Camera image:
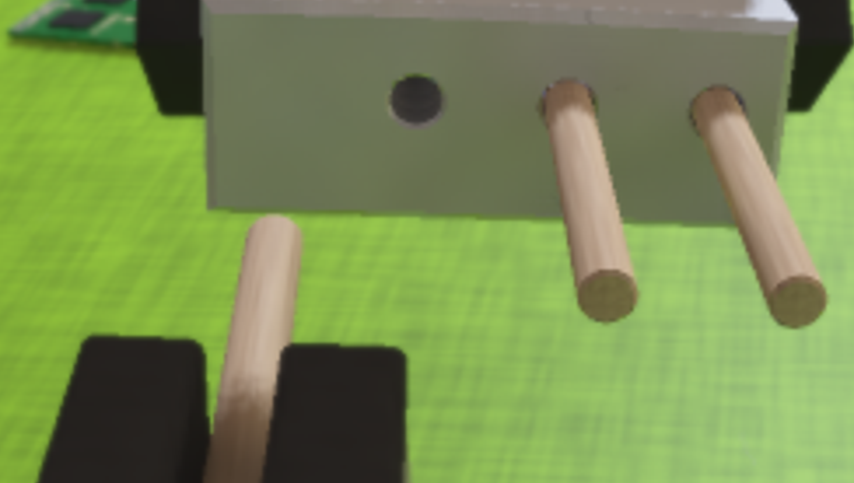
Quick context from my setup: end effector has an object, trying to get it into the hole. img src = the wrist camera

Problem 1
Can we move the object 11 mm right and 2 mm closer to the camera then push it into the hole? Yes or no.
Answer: No. Tilt the object's back end 4.0° closer to the camera, pivoting on its leading end. Then make that move, and slide it straight in.
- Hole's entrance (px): x=416, y=101
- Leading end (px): x=275, y=238
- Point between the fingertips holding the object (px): x=247, y=464
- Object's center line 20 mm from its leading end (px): x=253, y=380
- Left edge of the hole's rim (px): x=390, y=98
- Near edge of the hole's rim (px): x=419, y=77
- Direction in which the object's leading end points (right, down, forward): [-0.02, -0.55, 0.83]
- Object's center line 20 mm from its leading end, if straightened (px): x=250, y=363
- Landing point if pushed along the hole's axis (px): x=301, y=107
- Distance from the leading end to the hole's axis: 11 mm
